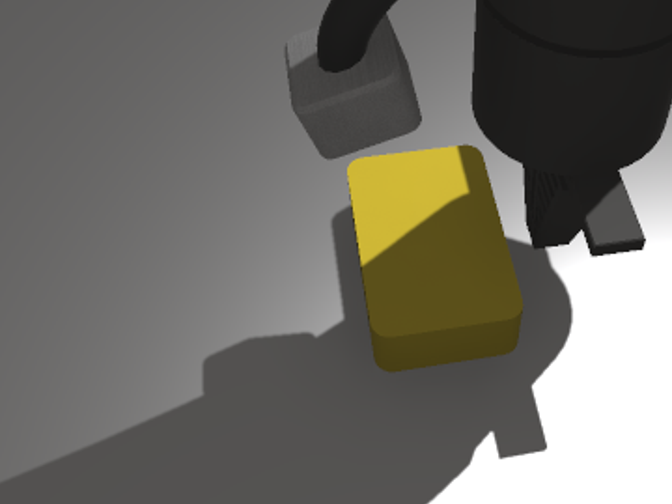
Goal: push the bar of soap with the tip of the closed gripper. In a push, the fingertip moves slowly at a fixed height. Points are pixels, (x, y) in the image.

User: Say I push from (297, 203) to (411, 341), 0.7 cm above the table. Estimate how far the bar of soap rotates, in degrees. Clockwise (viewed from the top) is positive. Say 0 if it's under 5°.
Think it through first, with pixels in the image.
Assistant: In the image, it goes mostly down.
The center of mass is at (430, 252). Projected to the push's height, it's at (430, 260).
The push's line passes left of the center of mass.
Pushing down, left of the center of mass, turns it counterclockwise.
Answer: -15
